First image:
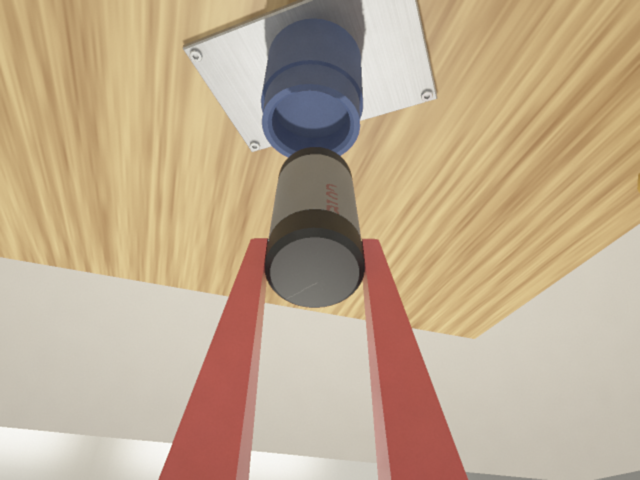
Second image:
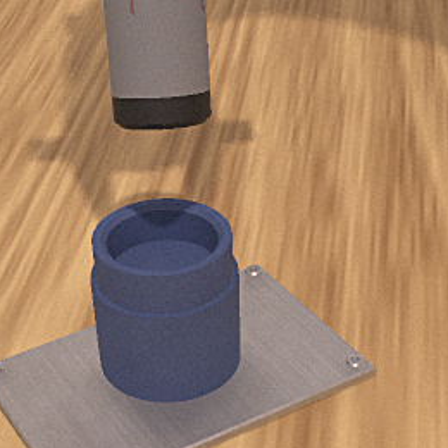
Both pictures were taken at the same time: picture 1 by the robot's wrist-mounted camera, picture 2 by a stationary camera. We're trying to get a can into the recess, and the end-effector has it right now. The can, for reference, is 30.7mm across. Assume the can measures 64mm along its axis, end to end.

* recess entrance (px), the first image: [310, 126]
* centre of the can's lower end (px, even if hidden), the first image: [315, 179]
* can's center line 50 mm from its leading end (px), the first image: [314, 247]
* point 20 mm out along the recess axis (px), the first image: [309, 156]
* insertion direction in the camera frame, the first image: [0.03, -0.80, 0.60]
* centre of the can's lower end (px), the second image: [163, 123]
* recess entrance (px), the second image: [161, 235]
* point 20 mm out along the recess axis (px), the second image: [157, 182]
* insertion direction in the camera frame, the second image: [0.04, 0.74, 0.67]
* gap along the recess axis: 38.3 mm
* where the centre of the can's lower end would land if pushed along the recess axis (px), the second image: [170, 228]
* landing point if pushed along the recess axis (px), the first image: [317, 120]
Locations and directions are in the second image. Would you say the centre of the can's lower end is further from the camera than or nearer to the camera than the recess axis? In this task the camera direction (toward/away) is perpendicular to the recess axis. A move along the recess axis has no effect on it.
further
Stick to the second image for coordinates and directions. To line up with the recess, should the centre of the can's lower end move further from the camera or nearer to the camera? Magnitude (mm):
nearer, 4.2 mm
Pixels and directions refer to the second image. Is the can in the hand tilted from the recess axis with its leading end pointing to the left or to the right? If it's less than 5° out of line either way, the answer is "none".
none
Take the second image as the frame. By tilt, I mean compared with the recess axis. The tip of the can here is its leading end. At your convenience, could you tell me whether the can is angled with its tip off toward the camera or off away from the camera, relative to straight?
Toward
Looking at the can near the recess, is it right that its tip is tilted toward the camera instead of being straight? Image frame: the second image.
Yes
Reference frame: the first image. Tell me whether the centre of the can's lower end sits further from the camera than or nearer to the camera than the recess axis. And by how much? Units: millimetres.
nearer, 4.0 mm
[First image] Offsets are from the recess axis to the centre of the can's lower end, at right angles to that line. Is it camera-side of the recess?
Yes.
